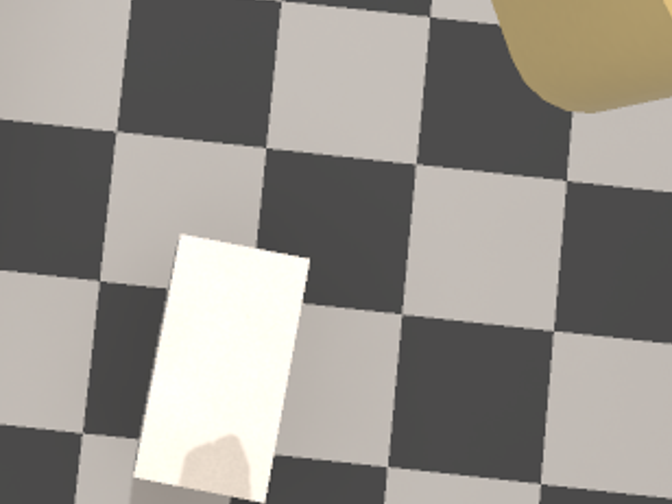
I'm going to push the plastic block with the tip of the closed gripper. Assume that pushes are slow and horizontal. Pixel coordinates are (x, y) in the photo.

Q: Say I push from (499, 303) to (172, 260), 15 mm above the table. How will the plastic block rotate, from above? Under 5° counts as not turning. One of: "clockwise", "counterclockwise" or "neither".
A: counterclockwise
